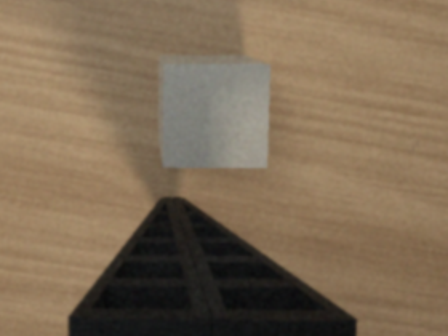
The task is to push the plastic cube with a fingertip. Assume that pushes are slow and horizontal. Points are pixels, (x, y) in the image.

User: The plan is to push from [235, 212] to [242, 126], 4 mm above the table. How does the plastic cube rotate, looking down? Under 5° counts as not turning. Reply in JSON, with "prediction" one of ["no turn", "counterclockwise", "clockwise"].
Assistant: {"prediction": "counterclockwise"}

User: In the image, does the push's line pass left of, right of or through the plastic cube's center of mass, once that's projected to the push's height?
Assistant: Right of it

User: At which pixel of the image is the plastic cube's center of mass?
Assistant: [208, 106]
